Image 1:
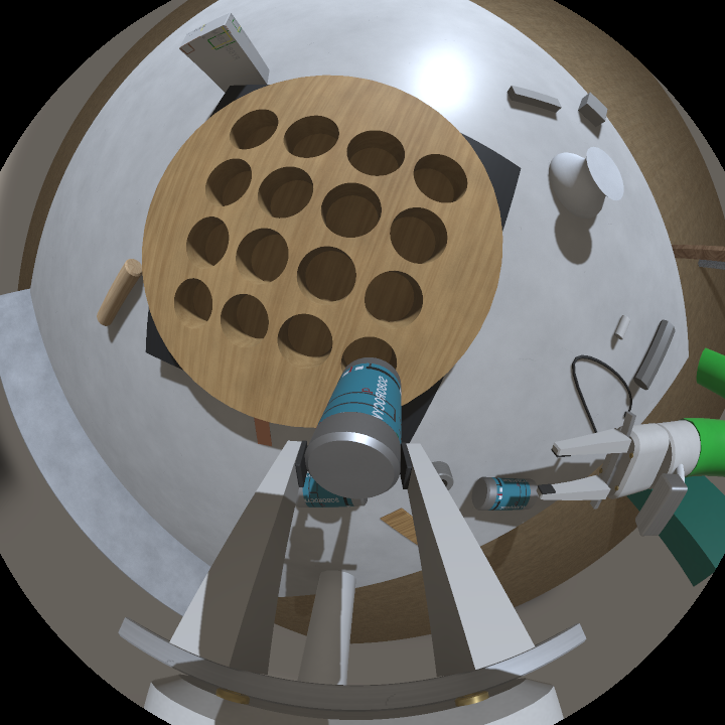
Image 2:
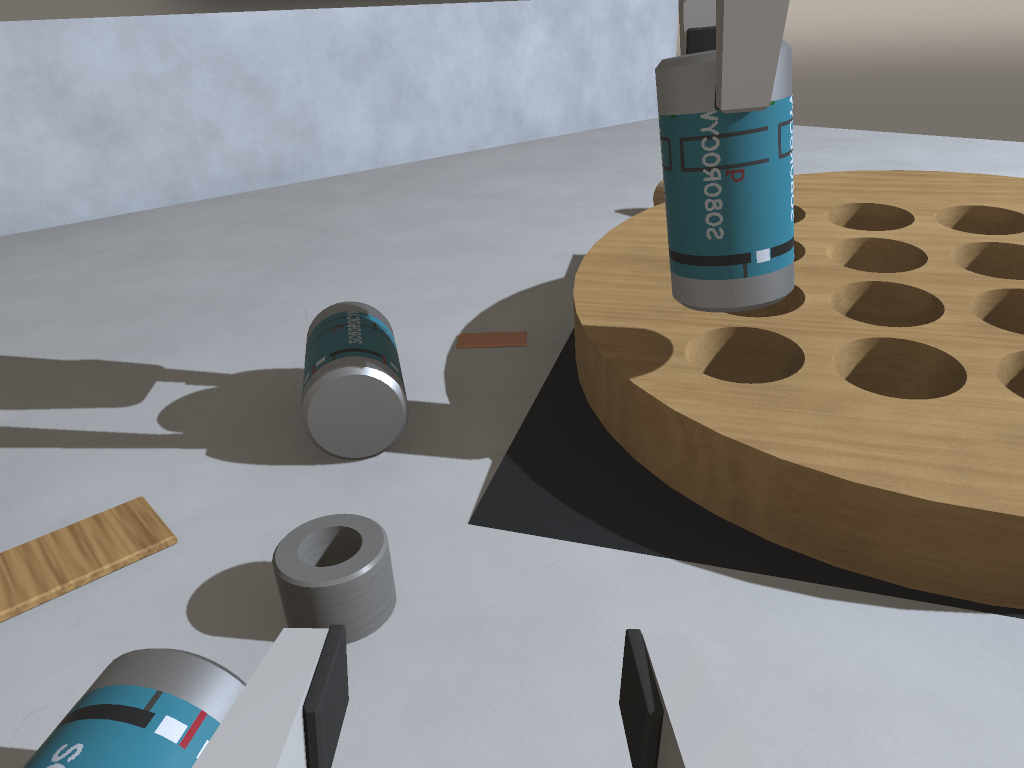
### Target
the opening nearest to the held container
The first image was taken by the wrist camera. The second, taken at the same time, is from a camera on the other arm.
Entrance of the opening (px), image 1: (369, 364)
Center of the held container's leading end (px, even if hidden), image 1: (370, 384)
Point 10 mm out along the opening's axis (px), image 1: (369, 369)
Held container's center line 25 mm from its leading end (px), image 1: (365, 408)
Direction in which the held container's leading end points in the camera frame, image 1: [0.13, -0.39, 0.91]
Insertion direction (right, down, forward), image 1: [-0.02, -0.32, 0.95]
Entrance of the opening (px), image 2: (743, 353)
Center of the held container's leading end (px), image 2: (732, 295)
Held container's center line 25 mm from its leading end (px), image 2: (728, 211)
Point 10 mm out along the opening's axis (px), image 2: (746, 325)
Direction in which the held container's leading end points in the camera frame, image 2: [0.16, 0.91, 0.38]
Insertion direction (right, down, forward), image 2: [0.08, 0.85, 0.52]
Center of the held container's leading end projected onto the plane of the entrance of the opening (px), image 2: (727, 354)
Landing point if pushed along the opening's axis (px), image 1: (369, 371)
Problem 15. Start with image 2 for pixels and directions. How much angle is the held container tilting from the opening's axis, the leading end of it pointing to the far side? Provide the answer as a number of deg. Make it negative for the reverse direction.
-7
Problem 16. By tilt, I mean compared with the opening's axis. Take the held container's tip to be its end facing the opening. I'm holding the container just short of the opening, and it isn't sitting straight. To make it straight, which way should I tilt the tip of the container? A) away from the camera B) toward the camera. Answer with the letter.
A
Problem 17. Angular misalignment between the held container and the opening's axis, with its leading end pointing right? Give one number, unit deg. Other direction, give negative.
7
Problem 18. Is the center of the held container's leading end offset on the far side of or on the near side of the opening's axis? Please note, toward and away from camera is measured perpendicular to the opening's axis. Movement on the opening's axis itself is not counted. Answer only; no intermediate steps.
Near side
